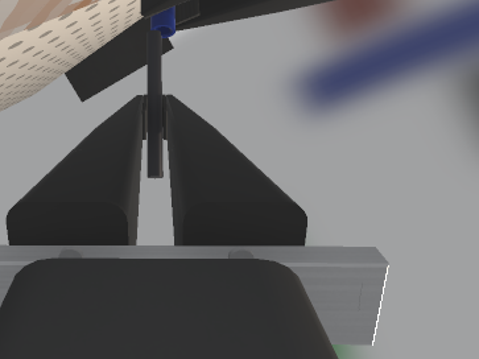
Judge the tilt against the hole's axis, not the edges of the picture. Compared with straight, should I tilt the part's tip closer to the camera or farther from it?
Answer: Farther from the camera.
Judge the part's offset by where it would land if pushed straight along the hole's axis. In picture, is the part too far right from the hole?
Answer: No
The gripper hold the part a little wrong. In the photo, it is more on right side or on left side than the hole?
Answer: Left side
